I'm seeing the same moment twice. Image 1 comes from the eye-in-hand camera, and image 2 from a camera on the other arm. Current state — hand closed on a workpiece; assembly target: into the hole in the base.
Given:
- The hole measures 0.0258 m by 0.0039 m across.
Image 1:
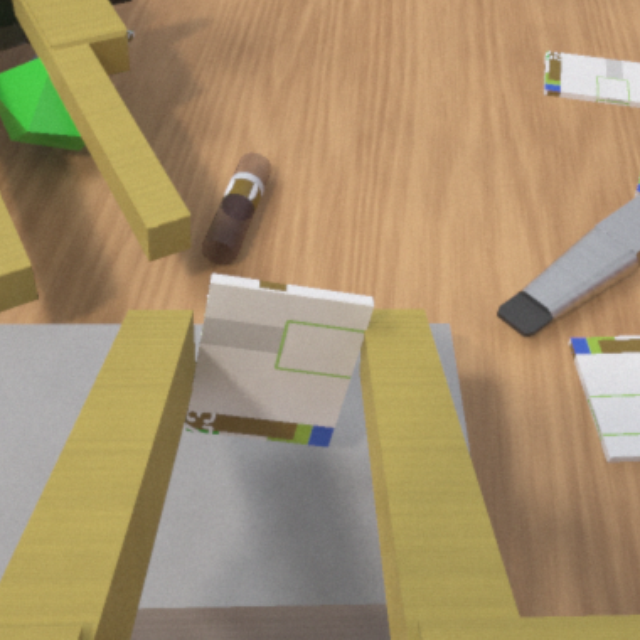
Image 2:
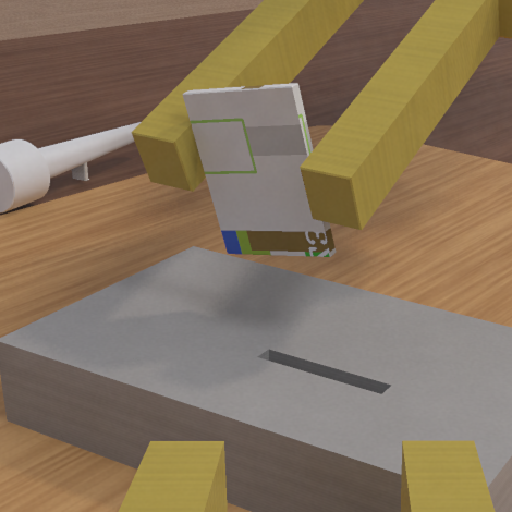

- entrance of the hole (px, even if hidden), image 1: (166, 413)
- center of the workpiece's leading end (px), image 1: (257, 435)
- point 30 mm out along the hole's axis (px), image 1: (146, 307)
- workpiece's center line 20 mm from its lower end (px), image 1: (279, 348)
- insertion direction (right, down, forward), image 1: [-0.04, 0.73, 0.69]
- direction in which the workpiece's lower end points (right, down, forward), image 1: [-0.23, 0.79, 0.56]
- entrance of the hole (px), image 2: (323, 370)
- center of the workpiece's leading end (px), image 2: (280, 253)
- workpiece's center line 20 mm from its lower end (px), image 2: (255, 153)
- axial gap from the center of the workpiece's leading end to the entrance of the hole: 13.9 mm
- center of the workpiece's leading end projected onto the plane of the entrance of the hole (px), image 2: (280, 319)
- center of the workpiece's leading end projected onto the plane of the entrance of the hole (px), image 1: (260, 479)

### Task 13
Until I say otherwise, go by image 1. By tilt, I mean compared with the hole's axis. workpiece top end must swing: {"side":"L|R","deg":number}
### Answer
{"side":"L","deg":12.6}

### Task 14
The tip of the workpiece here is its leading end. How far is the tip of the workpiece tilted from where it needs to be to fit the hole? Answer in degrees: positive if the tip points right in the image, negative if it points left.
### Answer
-12.6°

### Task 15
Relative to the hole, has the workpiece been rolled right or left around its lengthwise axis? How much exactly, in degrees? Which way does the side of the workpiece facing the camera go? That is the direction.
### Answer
0.0 deg

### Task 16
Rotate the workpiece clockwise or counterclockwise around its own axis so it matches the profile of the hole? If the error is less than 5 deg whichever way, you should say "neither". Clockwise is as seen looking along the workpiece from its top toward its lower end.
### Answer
neither

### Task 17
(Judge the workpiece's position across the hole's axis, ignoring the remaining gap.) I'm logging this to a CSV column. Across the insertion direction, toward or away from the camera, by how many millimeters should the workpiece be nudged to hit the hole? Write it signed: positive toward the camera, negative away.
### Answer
-17.5

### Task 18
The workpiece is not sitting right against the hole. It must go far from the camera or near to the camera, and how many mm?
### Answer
Far from the camera, by 17.5 mm.

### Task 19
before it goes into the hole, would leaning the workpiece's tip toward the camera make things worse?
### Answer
yes

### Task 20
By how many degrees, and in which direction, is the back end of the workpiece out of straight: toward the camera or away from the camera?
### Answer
5.2°, away from the camera

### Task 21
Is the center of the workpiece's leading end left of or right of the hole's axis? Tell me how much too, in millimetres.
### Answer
15.2 mm right

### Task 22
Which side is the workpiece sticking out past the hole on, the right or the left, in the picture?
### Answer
right

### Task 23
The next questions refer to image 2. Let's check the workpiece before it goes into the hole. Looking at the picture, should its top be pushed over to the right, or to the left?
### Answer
Right

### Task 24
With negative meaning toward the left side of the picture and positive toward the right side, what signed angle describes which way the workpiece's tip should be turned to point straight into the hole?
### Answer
-13.6°
